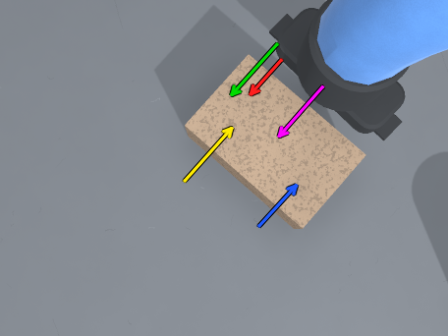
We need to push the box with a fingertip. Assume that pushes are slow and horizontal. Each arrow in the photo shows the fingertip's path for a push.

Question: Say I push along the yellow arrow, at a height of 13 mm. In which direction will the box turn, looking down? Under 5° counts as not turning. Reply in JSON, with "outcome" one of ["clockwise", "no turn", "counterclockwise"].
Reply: {"outcome": "clockwise"}
